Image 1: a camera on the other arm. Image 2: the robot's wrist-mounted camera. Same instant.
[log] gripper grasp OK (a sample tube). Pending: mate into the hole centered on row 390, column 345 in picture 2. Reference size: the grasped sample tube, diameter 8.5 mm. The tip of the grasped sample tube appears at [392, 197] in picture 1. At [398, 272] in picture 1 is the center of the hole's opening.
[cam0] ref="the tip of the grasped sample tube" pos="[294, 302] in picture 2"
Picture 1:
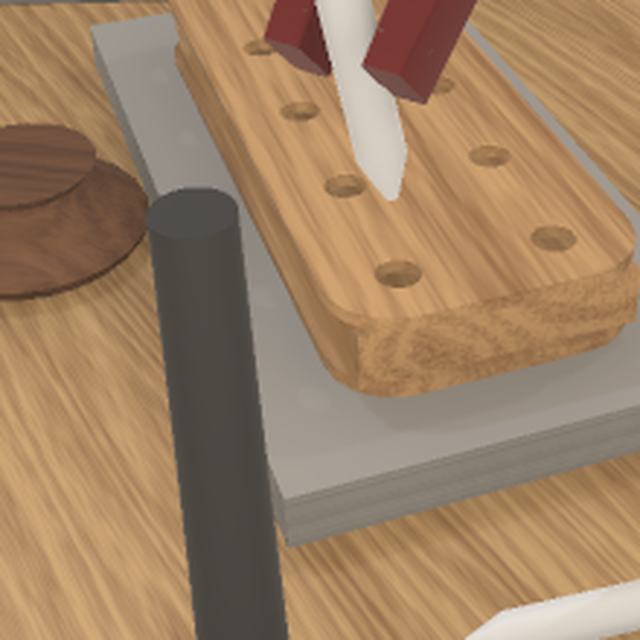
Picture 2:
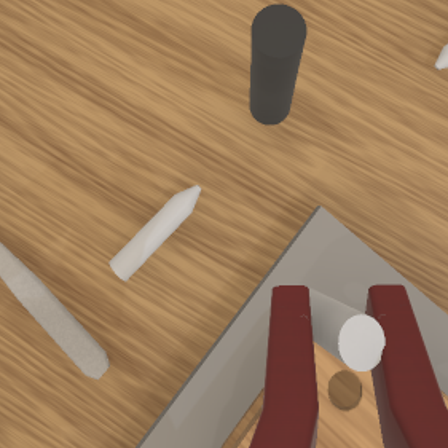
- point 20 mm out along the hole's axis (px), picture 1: [397, 190]
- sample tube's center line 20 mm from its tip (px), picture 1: [365, 88]
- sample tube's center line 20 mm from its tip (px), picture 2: [325, 320]
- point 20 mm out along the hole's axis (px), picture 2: [356, 416]
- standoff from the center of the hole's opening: 39.8 mm
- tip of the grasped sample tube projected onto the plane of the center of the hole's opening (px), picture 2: [287, 279]
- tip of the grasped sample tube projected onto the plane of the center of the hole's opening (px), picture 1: [395, 377]
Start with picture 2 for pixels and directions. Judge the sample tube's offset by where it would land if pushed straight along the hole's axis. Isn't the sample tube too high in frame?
Yes
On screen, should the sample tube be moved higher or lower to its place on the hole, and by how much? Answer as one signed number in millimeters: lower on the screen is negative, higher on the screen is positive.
-28.0 mm
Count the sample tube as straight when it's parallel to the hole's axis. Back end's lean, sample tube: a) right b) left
a
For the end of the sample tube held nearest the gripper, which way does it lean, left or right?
right
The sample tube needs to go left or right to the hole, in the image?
Right
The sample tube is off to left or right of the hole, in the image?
Left
